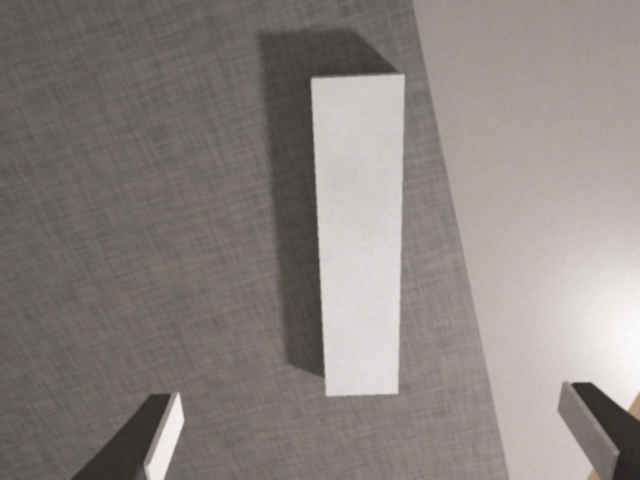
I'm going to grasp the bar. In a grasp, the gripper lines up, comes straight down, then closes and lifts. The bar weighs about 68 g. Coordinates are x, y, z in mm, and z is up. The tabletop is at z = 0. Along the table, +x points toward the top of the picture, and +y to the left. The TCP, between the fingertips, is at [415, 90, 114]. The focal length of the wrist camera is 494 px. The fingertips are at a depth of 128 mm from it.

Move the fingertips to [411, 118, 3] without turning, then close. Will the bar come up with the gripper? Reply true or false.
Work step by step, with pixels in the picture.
Open fingertips: [183, 250] and [391, 243]
Their height above the table: 3 mm
Way in: a finger hits the bar at [398, 243].
Answer: false
